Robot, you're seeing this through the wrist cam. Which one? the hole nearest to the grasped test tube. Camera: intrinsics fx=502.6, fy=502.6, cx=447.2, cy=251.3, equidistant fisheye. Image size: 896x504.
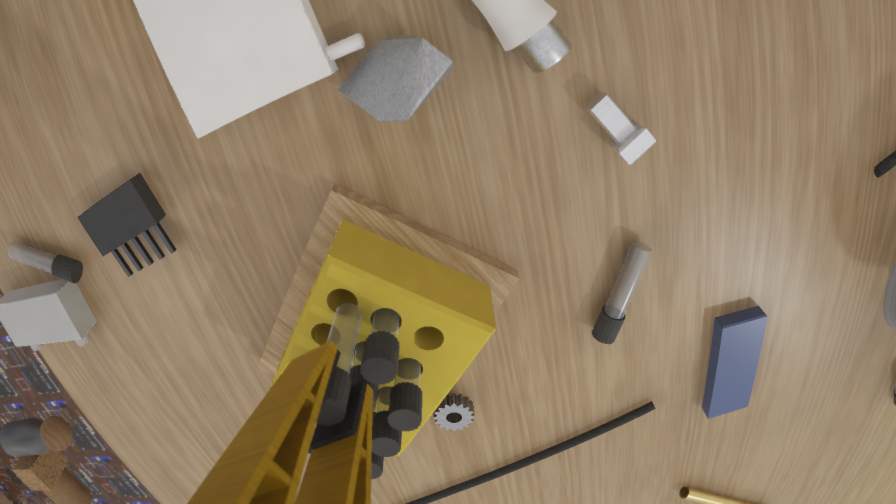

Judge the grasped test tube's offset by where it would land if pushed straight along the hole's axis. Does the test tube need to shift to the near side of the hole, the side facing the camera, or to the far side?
near

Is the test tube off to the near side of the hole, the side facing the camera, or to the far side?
far

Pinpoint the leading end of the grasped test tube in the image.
(349, 312)

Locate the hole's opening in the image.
(342, 302)

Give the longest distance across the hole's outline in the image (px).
32 px

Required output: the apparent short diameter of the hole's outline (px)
26 px

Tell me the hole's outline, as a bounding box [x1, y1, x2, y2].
[326, 288, 358, 314]

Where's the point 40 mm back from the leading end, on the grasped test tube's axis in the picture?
(329, 390)

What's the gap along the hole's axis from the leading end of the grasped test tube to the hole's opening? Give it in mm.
1 mm

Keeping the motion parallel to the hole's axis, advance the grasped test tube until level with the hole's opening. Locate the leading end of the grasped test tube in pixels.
(349, 310)

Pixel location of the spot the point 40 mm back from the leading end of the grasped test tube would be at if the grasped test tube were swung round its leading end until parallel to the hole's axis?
(329, 391)
